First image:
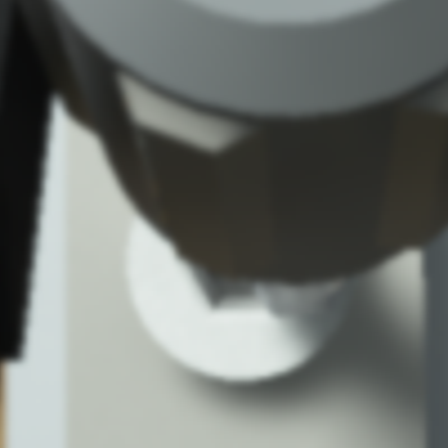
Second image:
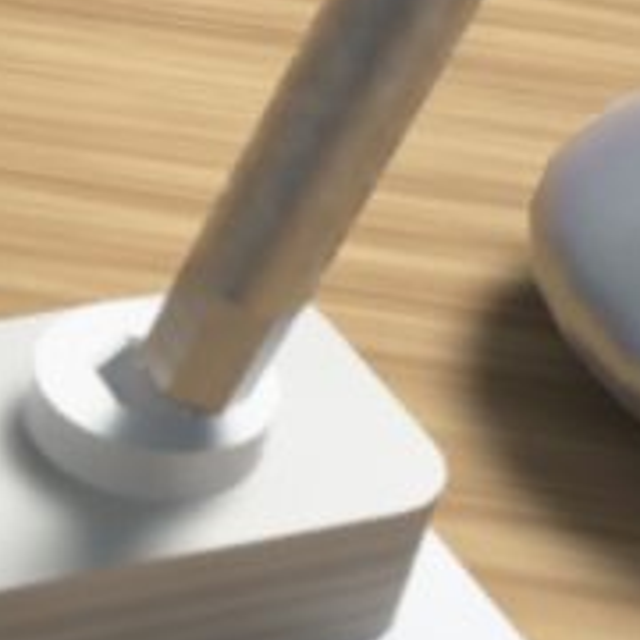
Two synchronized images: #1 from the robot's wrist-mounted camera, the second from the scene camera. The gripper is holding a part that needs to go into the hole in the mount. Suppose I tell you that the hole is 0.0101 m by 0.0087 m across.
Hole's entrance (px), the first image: (242, 259)
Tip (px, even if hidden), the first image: (298, 264)
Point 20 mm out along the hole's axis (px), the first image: (230, 282)
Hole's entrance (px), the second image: (156, 374)
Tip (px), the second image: (189, 382)
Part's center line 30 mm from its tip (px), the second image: (373, 53)
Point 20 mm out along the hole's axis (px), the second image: (208, 165)
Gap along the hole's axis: 3 mm
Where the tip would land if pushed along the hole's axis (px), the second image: (181, 411)
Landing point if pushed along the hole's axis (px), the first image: (298, 261)

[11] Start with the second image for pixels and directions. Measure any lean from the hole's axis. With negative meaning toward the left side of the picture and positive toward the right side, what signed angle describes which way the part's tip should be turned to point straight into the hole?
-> +13.0°

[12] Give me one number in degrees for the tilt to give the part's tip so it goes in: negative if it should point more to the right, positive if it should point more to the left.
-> -13.0°

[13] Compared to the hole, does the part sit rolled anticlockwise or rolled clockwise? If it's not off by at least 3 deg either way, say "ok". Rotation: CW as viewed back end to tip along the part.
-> ok

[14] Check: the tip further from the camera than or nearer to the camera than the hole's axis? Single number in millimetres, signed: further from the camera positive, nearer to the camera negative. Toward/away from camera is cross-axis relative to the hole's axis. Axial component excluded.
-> -4

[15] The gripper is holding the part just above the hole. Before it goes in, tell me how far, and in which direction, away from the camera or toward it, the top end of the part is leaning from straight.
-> 7.9 degrees, away from the camera

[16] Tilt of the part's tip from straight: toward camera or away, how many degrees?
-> Toward, 7.9°
